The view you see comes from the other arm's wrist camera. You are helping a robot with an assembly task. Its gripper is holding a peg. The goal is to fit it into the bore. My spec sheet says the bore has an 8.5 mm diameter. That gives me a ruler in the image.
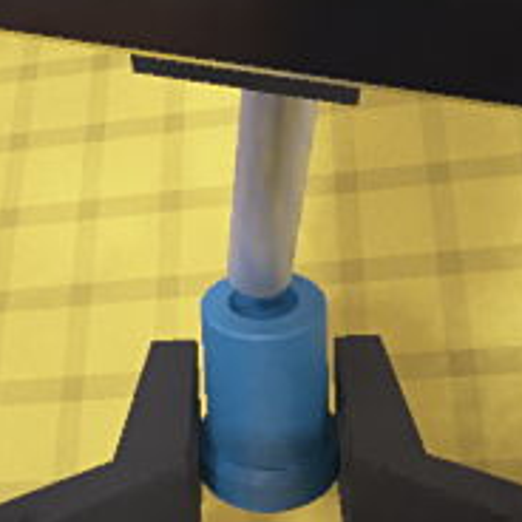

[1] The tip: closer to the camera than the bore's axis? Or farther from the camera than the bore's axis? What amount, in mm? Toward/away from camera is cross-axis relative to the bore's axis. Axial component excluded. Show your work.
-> Tip at (259, 269), bore at (263, 300)
Gap along the axis ≈ 3.1 mm
Pushed straight in, it lands at (260, 292)
Its miss has a component of 8.0 px farther from the camera
Scale that way ≈ 4.53 px/mm
Offset = 8.0 / 4.53 = 1.8 mm
Answer: Farther, 1.8 mm
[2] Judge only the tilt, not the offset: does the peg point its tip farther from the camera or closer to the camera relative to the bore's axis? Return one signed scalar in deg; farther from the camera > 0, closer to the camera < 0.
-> 24
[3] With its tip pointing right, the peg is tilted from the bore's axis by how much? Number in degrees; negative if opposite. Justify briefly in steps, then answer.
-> Tip at (259, 269)
20 mm back along its center line: (272, 158)
If it were straight, that would be at (253, 115)
The difference has a component of 17.1 px right
At about 9.01 px/mm, that's 17.1 / 9.01 = 1.9 mm
Its rear end leans asin(1.9 / 20) = 5° that way, so its tip points left
Answer: -5
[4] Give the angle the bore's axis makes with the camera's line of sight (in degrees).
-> 58°
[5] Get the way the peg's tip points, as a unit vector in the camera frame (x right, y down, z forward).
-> [-0.06, 0.76, 0.65]
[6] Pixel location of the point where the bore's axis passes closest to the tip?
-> (262, 277)
